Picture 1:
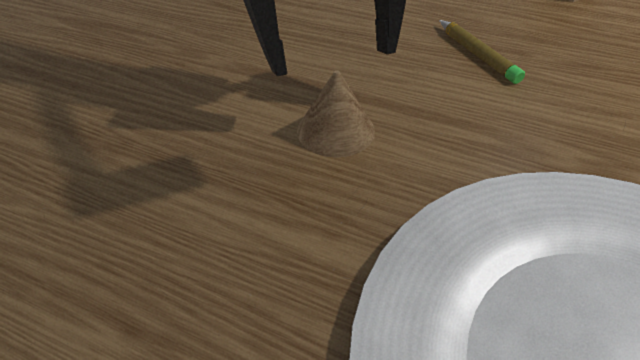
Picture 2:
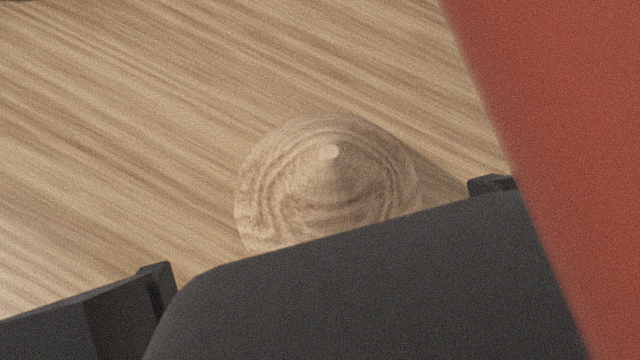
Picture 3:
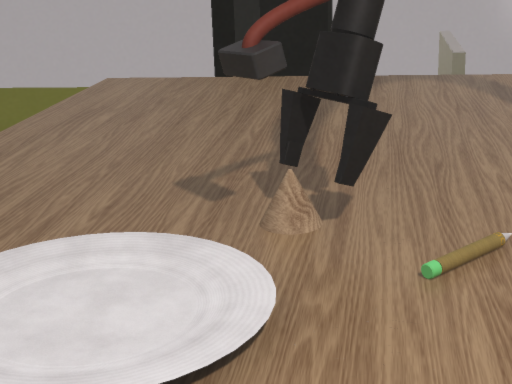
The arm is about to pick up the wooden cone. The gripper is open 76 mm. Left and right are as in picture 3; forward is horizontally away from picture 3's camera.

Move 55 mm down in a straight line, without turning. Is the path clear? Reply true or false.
false
